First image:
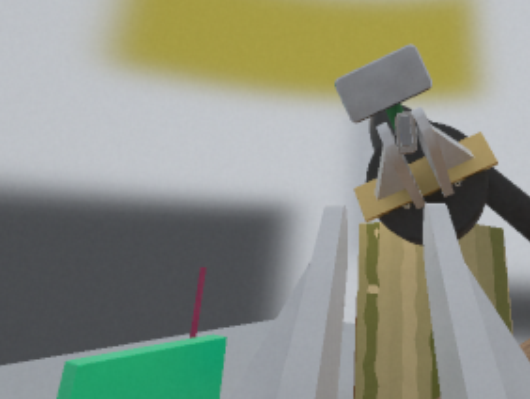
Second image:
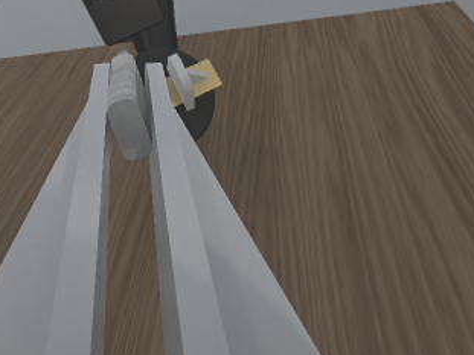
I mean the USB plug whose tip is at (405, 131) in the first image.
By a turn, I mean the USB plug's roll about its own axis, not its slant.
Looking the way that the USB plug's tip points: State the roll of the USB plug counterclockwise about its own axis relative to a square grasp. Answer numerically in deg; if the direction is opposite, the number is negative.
19
